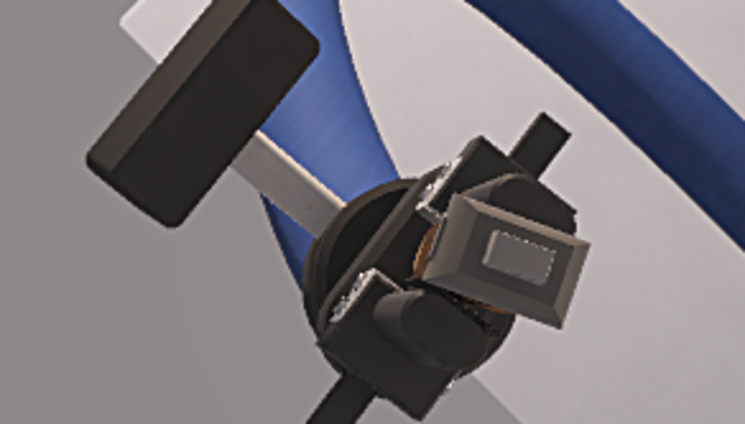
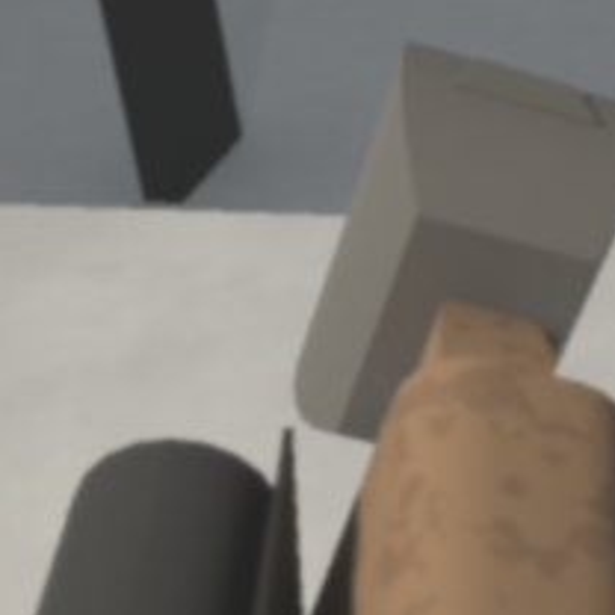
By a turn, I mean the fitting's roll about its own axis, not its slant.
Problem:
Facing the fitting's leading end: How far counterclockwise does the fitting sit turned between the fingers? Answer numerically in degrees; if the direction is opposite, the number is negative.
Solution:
+17.6
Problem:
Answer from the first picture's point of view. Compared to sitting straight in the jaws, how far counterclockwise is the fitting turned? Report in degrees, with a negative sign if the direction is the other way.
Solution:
+17.6
